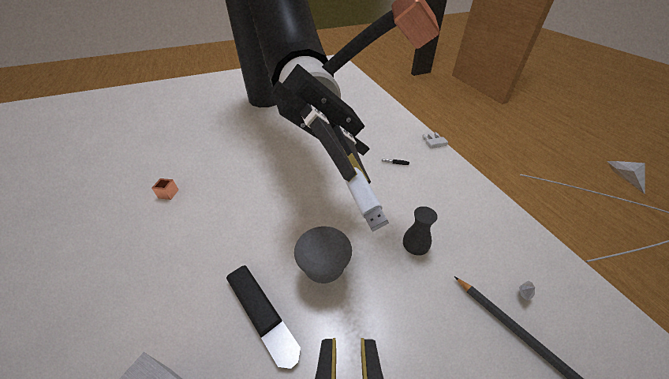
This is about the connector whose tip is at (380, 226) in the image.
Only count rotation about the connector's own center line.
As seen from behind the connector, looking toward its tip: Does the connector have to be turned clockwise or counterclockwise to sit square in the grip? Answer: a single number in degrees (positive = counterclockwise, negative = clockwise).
-21
